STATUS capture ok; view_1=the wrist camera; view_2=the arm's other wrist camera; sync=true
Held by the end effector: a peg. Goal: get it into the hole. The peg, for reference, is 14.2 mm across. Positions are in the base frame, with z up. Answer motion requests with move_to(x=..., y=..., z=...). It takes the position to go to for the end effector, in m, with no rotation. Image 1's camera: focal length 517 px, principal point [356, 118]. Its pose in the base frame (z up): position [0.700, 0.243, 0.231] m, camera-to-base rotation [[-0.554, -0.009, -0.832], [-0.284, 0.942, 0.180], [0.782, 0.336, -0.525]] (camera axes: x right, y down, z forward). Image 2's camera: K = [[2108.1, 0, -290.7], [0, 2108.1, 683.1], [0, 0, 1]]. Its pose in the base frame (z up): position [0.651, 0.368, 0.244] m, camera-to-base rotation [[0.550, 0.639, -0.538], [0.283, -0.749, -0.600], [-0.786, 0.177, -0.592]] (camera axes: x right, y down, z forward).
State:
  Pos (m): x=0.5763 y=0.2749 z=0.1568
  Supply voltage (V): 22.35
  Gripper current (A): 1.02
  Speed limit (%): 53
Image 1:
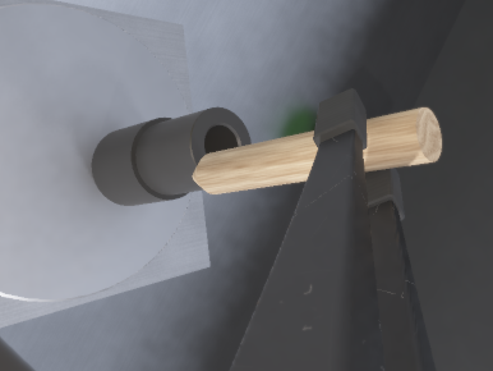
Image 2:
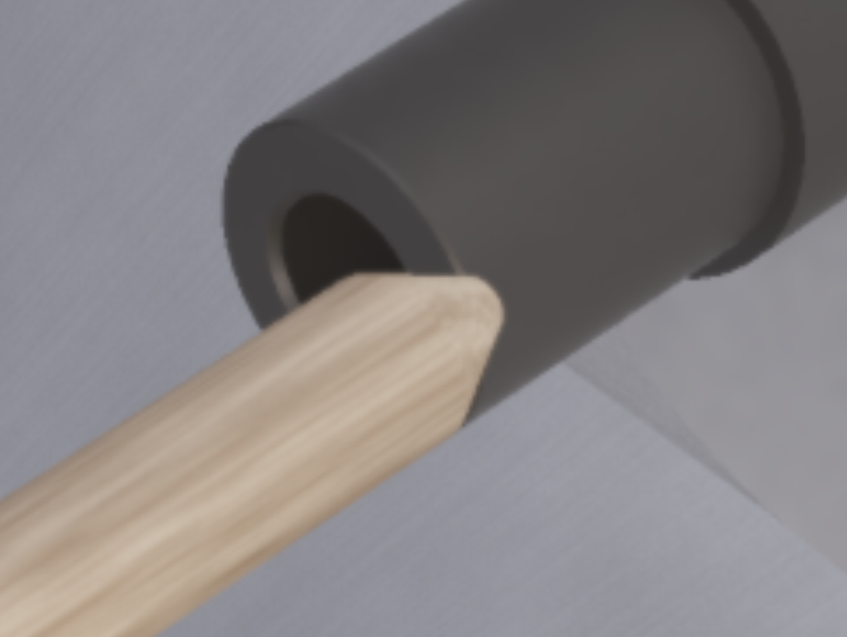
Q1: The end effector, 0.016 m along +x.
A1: move_to(x=0.5923, y=0.2749, z=0.1568)
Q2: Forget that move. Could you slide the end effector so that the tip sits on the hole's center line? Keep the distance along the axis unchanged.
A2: move_to(x=0.5617, y=0.2659, z=0.1516)
